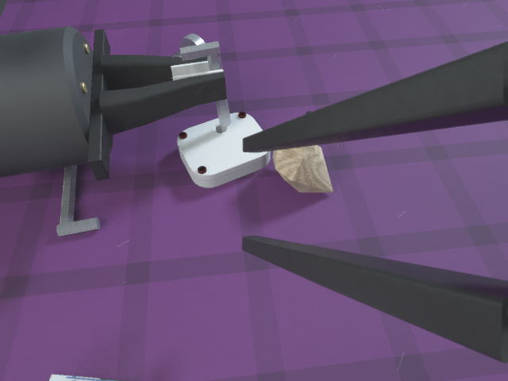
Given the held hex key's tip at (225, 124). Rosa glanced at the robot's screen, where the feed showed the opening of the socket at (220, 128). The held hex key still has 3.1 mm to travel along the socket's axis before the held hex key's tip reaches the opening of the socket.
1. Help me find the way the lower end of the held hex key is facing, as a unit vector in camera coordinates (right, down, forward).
[0.10, 0.72, 0.69]
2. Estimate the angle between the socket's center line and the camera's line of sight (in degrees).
47
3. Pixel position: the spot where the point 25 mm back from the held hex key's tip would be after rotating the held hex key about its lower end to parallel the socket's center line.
(222, 91)
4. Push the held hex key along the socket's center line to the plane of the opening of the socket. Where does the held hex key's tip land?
(225, 127)
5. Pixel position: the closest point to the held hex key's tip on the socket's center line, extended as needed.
(220, 124)
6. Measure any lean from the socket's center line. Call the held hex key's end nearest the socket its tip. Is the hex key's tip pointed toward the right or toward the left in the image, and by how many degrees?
Toward the right, 3°
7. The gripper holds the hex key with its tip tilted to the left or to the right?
The tip is tilted to the right.
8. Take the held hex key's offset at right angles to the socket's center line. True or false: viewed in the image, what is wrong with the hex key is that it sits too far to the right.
True
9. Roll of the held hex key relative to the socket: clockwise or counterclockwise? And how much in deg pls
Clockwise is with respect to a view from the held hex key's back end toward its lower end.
Unclear from this view: somewhere between 21 degrees clockwise and 8 degrees counterclockwise. I'd look again from closer, or from another side.
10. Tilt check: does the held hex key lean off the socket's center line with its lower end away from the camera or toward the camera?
toward
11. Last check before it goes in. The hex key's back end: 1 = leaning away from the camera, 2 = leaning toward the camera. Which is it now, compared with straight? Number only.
1
